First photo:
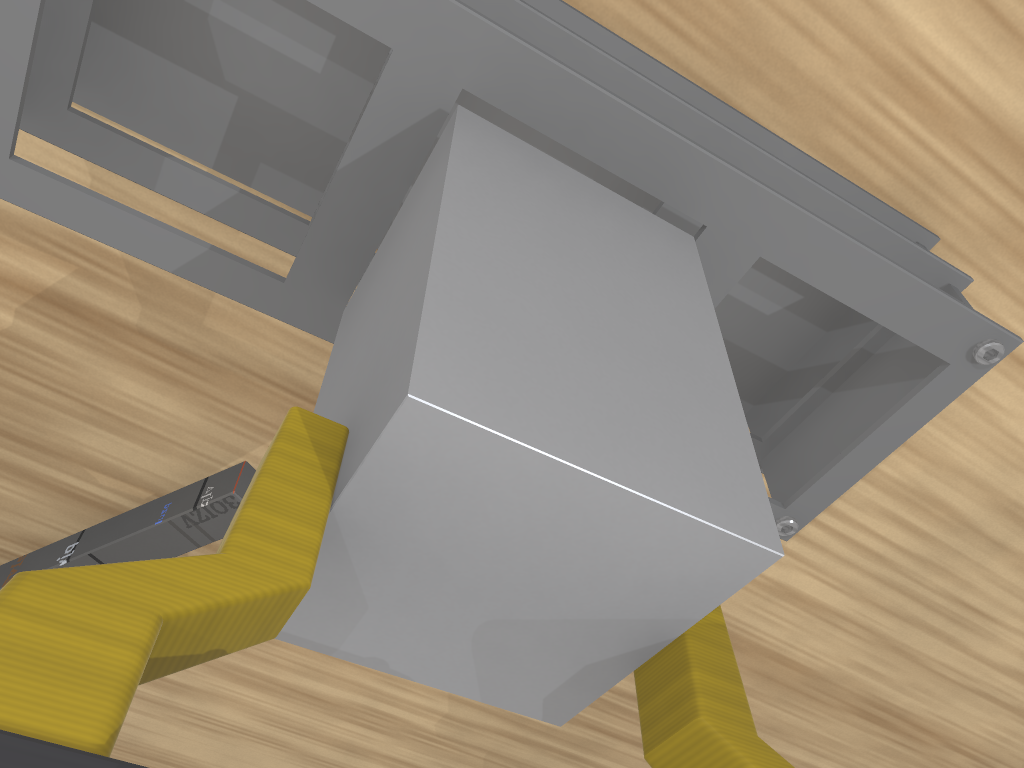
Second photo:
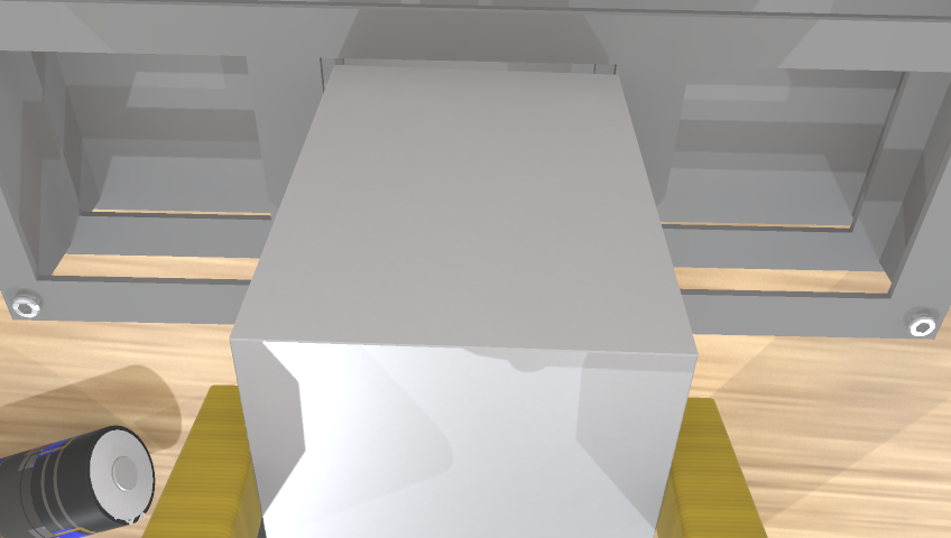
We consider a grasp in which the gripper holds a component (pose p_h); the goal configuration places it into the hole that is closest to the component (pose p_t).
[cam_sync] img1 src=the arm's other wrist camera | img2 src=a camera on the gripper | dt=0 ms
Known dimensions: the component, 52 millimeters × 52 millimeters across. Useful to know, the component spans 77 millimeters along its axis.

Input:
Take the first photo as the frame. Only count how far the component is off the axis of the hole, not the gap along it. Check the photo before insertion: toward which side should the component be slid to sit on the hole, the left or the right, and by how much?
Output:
The right, 1 mm
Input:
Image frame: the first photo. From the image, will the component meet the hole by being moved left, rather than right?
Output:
No
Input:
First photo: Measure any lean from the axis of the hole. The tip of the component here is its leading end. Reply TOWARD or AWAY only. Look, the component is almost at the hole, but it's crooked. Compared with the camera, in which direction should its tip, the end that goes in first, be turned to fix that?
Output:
AWAY
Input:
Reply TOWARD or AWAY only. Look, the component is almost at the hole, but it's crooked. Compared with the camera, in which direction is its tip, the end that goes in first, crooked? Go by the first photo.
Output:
TOWARD
